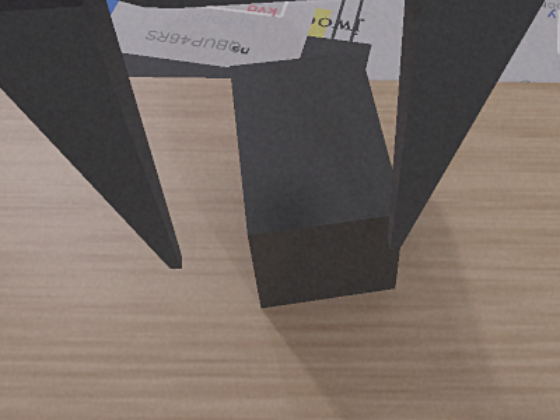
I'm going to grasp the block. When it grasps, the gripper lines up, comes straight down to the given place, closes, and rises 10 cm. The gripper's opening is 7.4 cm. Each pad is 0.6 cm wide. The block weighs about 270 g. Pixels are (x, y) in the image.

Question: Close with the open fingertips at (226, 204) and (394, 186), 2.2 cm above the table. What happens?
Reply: It's held firmly, and lifts cleanly.
